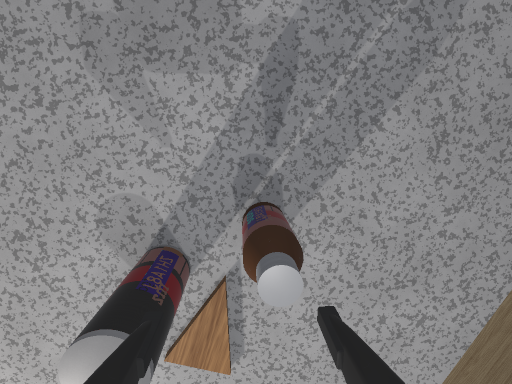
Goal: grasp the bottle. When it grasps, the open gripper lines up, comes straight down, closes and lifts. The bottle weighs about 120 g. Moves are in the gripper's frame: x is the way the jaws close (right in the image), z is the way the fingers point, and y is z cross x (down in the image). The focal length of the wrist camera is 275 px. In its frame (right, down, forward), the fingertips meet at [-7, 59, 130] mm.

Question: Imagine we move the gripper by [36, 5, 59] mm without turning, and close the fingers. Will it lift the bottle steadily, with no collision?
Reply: Yes

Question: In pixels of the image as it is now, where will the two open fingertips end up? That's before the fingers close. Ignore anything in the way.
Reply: [241, 267] and [343, 265]

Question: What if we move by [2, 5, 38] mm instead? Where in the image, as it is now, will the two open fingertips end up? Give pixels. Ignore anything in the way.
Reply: [184, 285] and [302, 281]

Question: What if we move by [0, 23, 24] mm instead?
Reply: [178, 327] and [304, 322]

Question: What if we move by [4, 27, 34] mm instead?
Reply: [189, 321] and [306, 317]

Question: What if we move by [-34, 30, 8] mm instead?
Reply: [105, 363] and [246, 358]

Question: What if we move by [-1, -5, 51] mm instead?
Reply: [183, 261] and [294, 258]

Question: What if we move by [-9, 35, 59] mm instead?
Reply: [178, 307] and [280, 304]

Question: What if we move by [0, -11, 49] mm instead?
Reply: [184, 252] and [297, 250]

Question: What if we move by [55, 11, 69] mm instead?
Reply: [267, 268] and [363, 266]
